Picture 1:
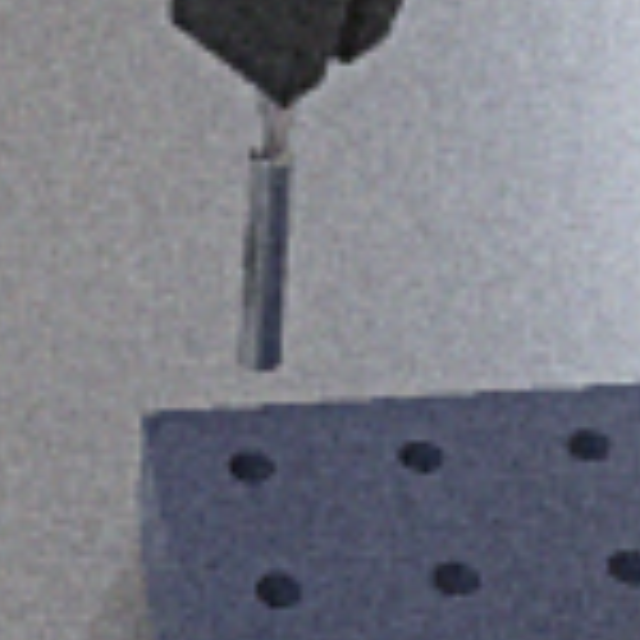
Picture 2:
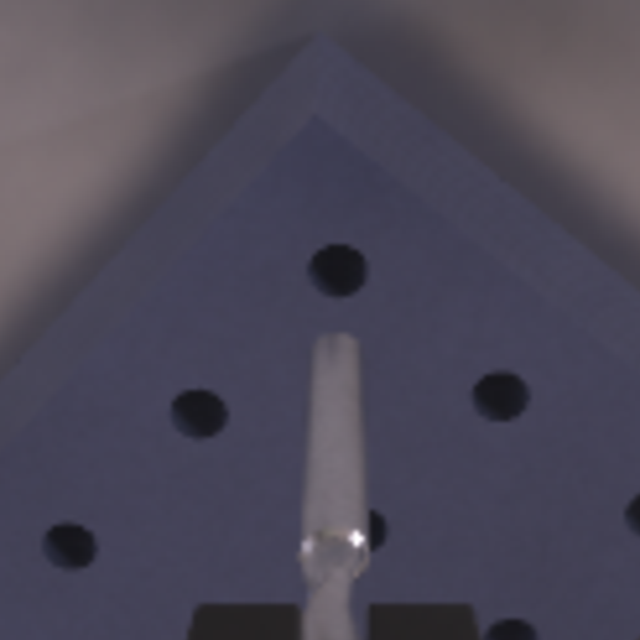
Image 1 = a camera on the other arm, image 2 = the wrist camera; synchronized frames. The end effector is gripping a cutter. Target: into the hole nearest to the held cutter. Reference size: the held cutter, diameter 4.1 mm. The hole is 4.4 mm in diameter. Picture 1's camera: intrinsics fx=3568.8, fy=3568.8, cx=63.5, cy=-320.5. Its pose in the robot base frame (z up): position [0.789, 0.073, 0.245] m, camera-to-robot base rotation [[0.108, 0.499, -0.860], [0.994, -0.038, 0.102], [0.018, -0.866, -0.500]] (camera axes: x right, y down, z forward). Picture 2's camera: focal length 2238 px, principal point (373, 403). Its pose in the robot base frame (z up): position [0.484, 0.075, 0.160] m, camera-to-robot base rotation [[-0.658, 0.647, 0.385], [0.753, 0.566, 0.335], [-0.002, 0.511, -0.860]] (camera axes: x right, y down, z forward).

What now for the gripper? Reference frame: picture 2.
It's lined up and straight, so guide it straight in.
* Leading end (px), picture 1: (258, 361)
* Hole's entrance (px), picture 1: (251, 466)
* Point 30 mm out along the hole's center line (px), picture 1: (266, 211)
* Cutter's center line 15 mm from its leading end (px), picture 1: (267, 230)
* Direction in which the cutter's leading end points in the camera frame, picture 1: [-0.03, 0.87, 0.49]
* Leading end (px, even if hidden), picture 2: (336, 356)
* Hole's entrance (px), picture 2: (338, 271)
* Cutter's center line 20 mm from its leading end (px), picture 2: (335, 521)
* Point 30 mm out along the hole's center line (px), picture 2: (330, 497)
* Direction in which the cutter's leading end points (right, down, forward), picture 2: [-0.01, -0.51, 0.86]
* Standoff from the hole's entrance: 12.6 mm
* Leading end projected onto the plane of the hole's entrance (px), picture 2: (339, 271)
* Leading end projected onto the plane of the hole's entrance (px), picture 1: (252, 465)
